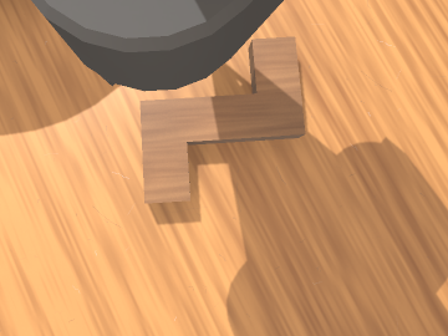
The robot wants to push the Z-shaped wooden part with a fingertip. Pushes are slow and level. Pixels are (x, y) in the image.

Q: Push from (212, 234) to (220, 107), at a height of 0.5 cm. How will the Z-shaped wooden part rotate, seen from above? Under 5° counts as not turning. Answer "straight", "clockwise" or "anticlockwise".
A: straight
